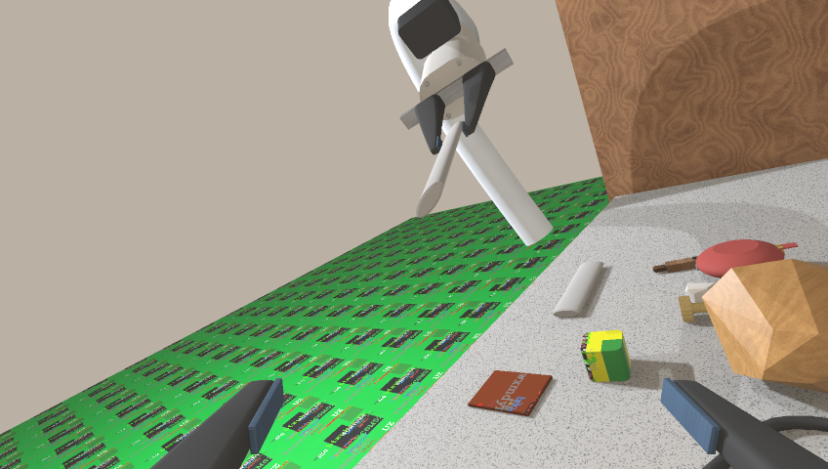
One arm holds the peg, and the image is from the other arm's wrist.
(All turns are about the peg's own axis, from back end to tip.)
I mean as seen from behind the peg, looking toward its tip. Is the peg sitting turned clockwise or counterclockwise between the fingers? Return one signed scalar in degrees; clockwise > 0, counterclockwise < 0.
+28

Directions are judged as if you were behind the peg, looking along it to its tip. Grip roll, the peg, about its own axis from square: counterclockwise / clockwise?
Clockwise
